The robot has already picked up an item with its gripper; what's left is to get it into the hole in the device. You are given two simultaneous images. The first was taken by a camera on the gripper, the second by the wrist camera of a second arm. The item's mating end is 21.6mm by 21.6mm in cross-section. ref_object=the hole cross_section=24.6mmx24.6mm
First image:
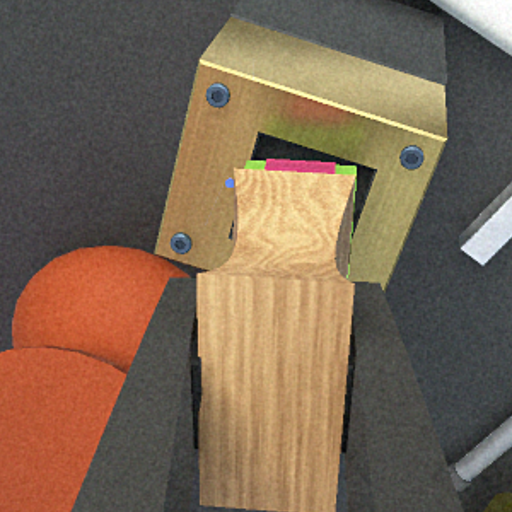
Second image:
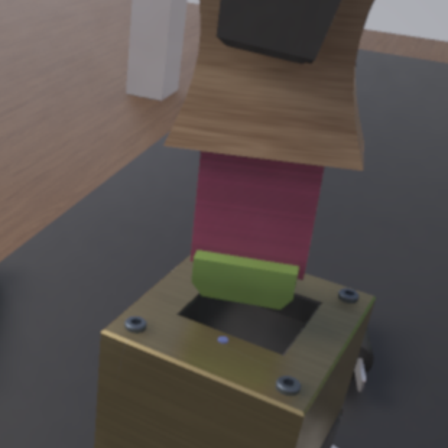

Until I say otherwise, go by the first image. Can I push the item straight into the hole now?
Not yet. Swing the item's back end 3° to the left and 3° away from the viewer, pivoting on its leading end. Turn it 14° clockwise, as seen from its back end. Shift the item 2 mm away from the viewer. Then slide it straight in.

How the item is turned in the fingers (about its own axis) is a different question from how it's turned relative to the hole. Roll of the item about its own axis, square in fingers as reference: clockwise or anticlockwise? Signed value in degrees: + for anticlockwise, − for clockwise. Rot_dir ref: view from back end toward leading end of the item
-1

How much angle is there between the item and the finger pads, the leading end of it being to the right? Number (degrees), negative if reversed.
4
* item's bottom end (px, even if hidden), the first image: [300, 206]
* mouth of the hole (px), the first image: [300, 205]
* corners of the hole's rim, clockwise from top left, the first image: [260, 134], [374, 171], [337, 270], [231, 237]
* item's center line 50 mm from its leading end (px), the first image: [282, 323]
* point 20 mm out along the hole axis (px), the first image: [288, 247]
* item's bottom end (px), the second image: [246, 285]
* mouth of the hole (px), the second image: [251, 308]
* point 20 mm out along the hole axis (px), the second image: [266, 231]
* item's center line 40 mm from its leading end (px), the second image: [271, 108]
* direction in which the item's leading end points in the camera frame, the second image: [-0.03, 0.87, 0.50]
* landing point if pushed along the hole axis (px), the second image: [242, 305]
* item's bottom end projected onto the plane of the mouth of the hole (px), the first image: [303, 196]
